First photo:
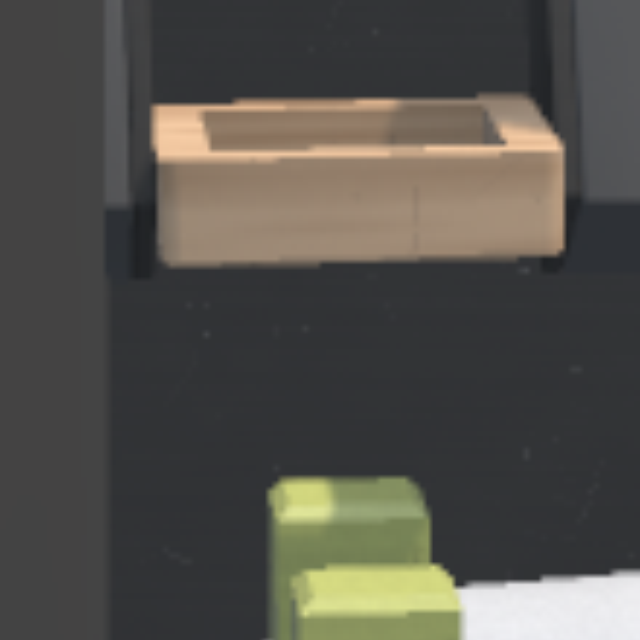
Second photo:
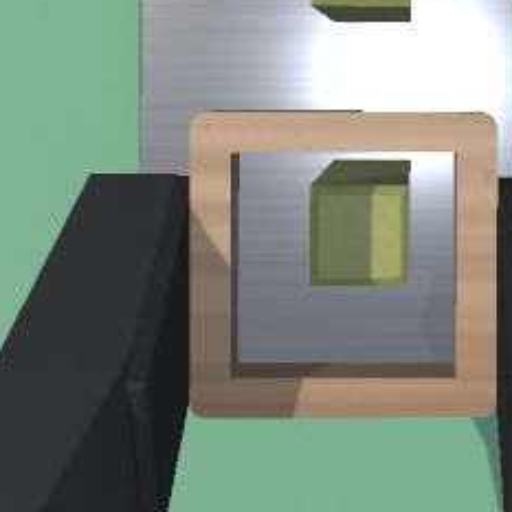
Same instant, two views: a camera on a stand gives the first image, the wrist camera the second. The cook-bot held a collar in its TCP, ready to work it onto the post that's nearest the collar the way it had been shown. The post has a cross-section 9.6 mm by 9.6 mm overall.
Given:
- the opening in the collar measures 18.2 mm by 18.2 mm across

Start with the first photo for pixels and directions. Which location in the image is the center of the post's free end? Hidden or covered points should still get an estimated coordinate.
(348, 491)

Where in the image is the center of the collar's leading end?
(353, 230)

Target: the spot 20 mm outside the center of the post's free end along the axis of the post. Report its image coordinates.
(343, 182)

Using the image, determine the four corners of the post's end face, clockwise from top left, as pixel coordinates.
(282, 480), (406, 477), (414, 502), (289, 505)

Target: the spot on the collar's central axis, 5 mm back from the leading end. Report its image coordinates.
(351, 152)

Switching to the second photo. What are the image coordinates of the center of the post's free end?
(359, 236)

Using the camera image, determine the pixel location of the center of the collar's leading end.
(346, 255)

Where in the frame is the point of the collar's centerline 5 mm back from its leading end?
(344, 262)

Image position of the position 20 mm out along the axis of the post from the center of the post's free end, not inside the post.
(351, 261)

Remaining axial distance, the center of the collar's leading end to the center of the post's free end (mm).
16.9 mm

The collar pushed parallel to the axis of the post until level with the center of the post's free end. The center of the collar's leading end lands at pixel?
(353, 235)

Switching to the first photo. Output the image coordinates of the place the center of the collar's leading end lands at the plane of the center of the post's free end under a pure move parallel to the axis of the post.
(357, 491)

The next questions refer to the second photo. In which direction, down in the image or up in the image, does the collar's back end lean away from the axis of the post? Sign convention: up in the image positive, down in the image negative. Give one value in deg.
0

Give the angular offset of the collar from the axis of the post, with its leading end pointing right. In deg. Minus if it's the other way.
-1

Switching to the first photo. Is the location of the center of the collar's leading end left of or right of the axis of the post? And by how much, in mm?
0.6 mm right

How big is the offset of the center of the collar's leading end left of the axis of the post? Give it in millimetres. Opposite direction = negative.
-0.6
